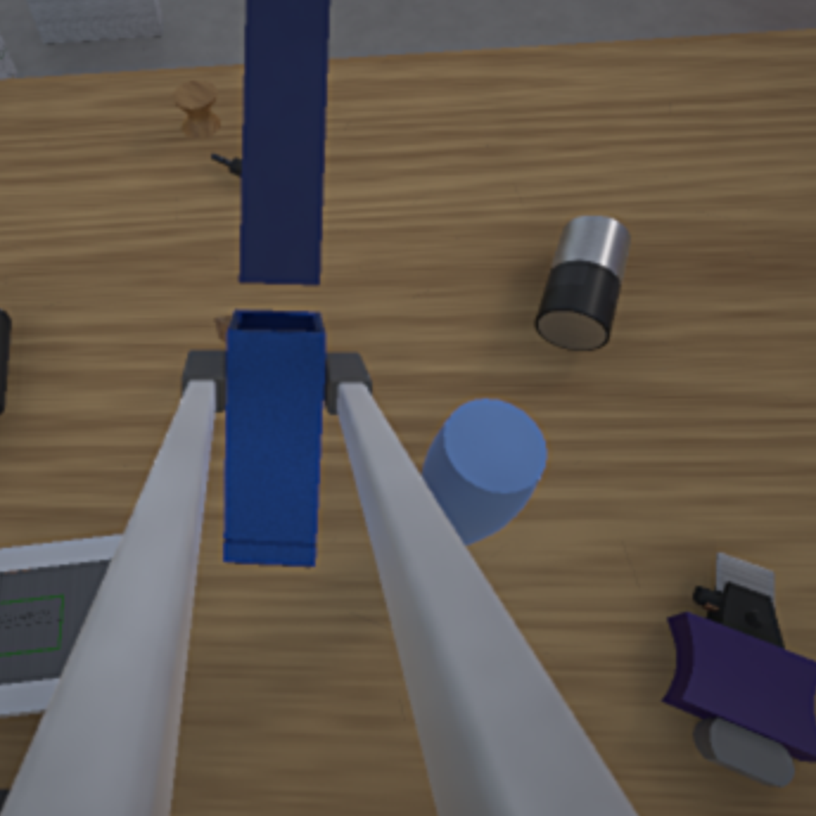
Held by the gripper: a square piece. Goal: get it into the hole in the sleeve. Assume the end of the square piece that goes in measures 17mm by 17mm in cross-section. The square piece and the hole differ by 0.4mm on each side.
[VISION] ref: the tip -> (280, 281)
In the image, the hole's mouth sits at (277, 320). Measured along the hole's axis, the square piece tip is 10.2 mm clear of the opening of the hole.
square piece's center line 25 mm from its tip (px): (283, 167)
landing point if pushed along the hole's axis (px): (278, 326)
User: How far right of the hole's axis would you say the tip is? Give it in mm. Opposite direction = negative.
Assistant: 0.4
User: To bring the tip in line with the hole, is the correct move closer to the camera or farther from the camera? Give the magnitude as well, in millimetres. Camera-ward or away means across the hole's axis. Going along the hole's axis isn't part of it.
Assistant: Hard to tell from this view: probably between 2.0 mm farther and 13.0 mm farther. A closer look or another angle would help.
